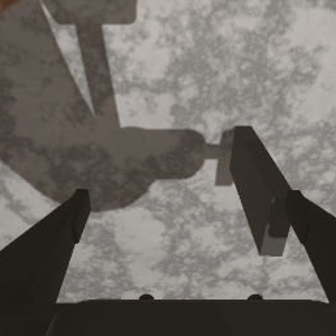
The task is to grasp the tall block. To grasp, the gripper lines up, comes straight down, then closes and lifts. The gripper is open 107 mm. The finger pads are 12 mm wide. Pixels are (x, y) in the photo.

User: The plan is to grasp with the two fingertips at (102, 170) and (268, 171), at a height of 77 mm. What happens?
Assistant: A finger hits the tall block on the way in.
